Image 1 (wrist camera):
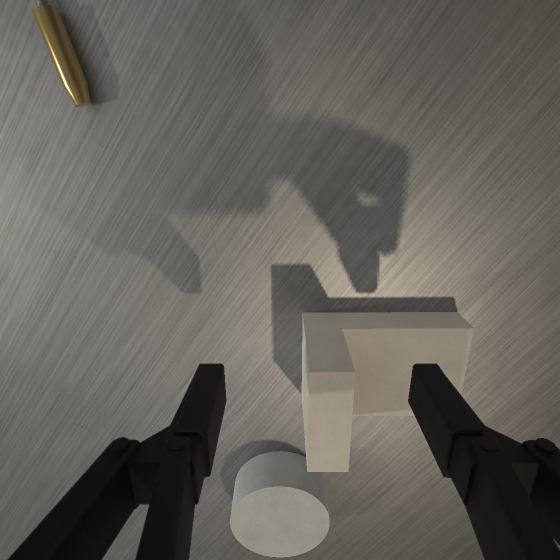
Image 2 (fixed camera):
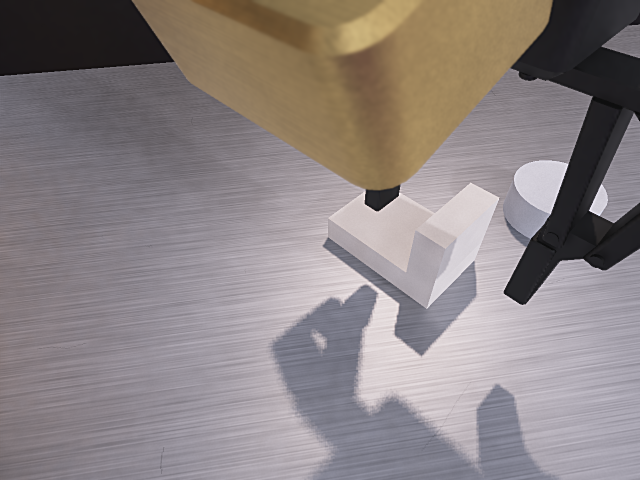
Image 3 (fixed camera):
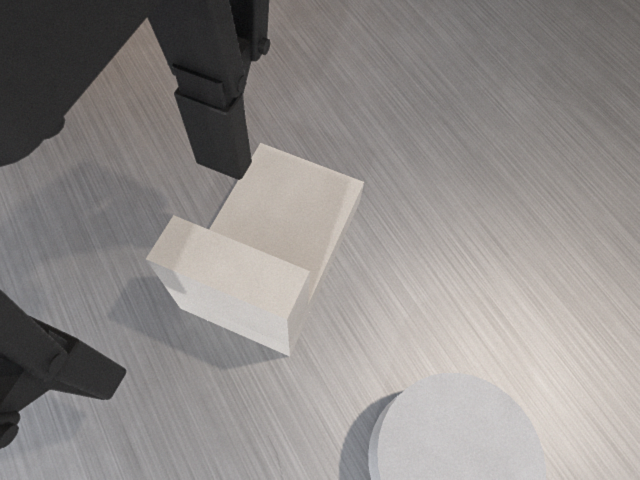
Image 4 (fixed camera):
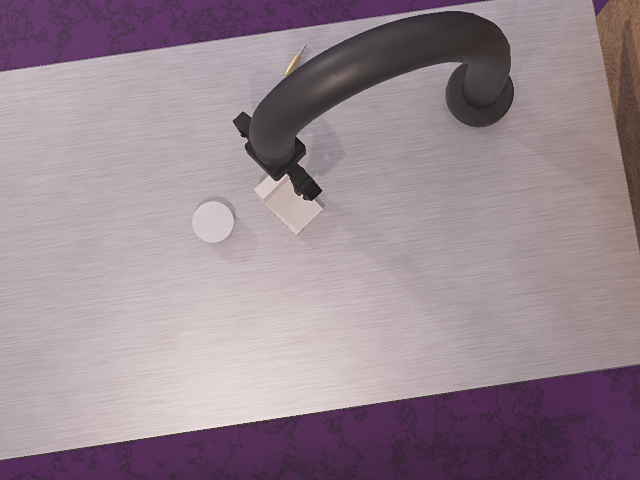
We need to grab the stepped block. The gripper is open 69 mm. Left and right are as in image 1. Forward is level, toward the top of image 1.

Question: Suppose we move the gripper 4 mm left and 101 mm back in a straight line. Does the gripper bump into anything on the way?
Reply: No
